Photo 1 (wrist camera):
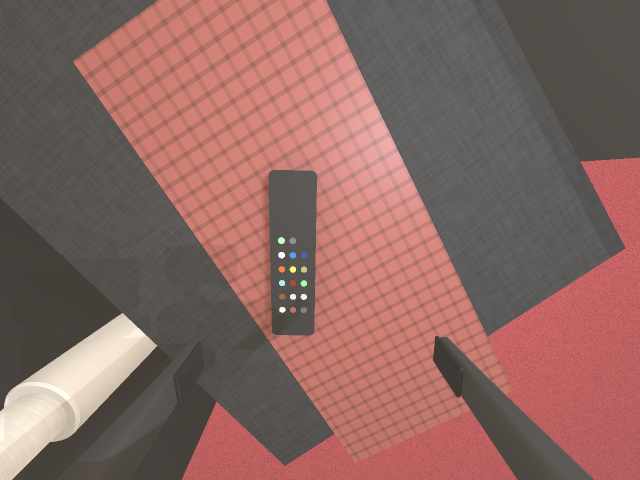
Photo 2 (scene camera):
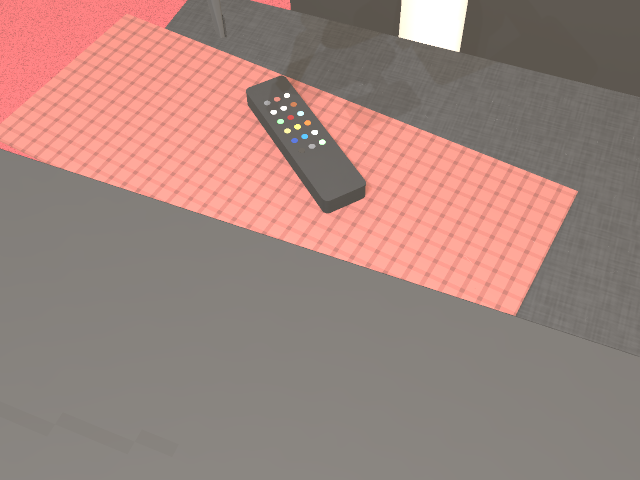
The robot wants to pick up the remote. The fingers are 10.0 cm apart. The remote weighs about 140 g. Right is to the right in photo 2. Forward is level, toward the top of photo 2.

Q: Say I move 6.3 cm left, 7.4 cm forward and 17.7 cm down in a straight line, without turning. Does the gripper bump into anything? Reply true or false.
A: true
